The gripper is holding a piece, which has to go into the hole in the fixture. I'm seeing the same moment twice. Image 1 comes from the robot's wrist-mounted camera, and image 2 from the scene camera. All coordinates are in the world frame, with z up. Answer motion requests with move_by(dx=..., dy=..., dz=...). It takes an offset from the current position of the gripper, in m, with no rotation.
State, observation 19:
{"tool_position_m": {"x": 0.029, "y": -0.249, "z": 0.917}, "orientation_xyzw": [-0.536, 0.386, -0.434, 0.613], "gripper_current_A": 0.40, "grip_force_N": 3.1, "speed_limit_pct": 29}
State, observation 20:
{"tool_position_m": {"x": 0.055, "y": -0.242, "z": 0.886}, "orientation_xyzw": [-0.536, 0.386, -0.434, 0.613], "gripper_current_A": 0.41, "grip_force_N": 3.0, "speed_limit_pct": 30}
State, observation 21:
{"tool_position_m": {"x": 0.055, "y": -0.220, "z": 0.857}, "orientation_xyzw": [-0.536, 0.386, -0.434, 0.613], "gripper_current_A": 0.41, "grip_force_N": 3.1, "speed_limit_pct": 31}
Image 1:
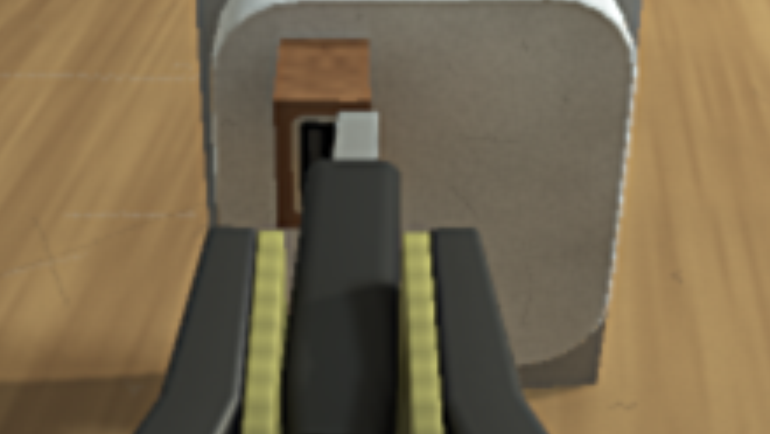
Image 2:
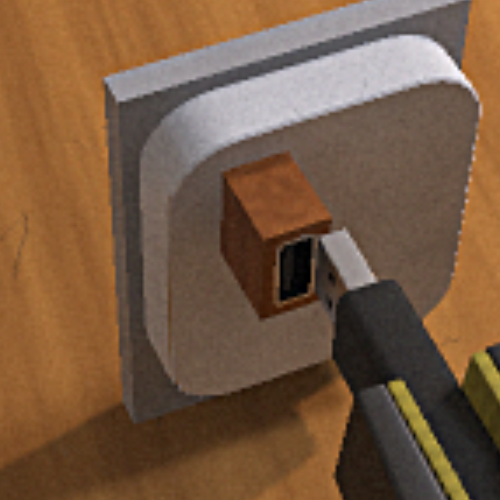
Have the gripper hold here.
move_by(dx=0.000, dy=0.000, dz=0.000)
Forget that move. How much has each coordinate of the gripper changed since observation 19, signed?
{"x": 0.026, "y": 0.029, "z": -0.060}
